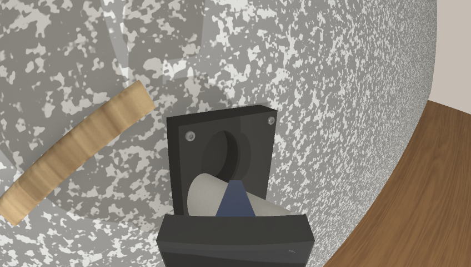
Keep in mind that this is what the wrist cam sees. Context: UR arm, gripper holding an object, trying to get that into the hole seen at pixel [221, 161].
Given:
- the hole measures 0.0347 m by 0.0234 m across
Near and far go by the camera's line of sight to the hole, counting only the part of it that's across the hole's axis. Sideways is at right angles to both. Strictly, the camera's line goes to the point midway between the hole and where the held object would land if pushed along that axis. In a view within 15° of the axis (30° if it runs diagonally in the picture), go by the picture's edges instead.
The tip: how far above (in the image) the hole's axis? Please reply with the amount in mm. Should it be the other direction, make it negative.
-21.4
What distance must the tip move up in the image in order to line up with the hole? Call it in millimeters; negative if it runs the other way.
21.4
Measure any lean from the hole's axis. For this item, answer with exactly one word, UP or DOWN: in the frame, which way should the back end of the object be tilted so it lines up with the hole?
DOWN
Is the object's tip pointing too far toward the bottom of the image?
Yes
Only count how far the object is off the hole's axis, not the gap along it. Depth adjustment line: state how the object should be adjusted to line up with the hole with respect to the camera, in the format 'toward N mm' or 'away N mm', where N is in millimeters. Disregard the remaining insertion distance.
away 5.7 mm
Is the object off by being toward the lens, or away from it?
Toward the lens, 5.7 mm.
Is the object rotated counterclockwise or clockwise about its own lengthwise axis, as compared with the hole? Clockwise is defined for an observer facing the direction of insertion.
counterclockwise
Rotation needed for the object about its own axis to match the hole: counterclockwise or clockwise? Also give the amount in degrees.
clockwise, 4 deg
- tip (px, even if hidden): (203, 201)
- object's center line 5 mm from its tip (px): (210, 206)
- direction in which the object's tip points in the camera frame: [-0.70, -0.17, 0.70]
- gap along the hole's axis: 14.9 mm
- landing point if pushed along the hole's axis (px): (189, 186)
